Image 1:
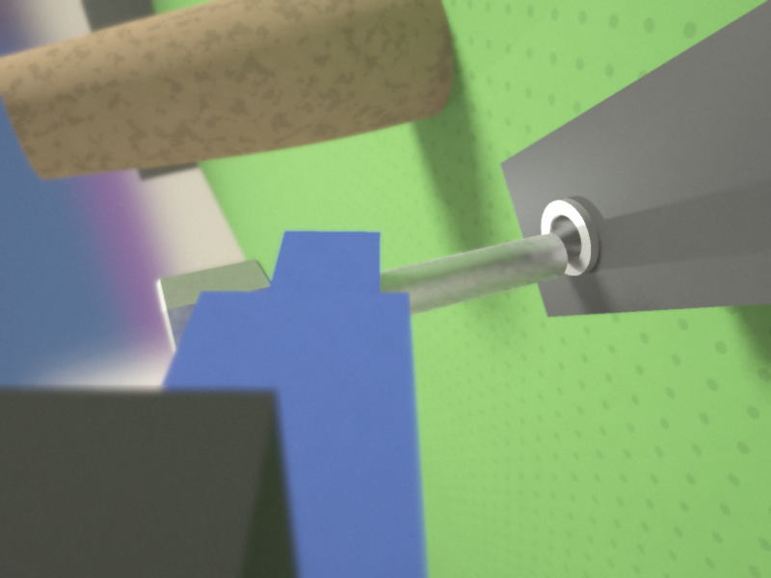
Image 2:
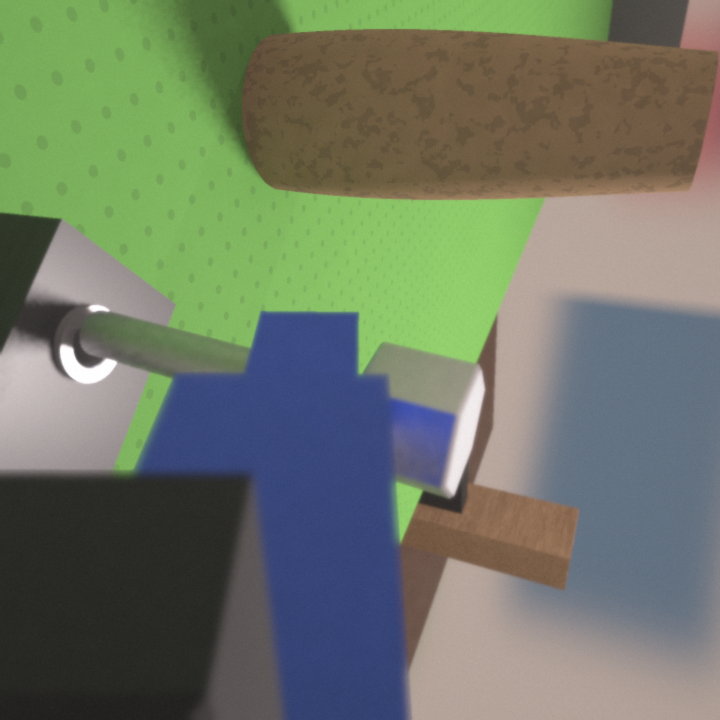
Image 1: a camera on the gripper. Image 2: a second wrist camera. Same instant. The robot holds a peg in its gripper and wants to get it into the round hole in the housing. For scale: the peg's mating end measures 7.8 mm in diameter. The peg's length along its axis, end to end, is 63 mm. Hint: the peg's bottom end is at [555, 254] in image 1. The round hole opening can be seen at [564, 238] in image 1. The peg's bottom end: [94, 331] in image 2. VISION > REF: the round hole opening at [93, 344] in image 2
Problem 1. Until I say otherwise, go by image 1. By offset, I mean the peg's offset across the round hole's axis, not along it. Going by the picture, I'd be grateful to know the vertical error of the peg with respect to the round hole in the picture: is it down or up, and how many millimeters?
Down, 2 mm

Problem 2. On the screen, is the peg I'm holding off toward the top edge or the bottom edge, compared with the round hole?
bottom

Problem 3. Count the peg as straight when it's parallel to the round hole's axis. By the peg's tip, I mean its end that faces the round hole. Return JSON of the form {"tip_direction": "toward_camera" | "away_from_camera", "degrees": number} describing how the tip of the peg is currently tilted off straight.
{"tip_direction": "away_from_camera", "degrees": 3}

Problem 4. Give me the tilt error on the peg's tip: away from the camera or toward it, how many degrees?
Away from the camera, 3°

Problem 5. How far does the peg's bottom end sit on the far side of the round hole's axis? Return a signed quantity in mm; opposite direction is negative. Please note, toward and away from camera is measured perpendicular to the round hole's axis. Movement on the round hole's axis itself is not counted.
2

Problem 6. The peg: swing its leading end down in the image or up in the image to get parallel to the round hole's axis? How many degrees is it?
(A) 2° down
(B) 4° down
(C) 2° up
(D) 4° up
D
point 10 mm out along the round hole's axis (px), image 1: [514, 254]
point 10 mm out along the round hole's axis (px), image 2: [139, 353]
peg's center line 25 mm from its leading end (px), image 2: [222, 366]
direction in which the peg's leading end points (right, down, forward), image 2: [-0.92, -0.24, 0.31]
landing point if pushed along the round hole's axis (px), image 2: [88, 330]
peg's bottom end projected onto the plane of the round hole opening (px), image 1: [563, 252]

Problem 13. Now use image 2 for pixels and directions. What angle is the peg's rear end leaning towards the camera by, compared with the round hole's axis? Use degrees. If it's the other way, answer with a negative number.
-3
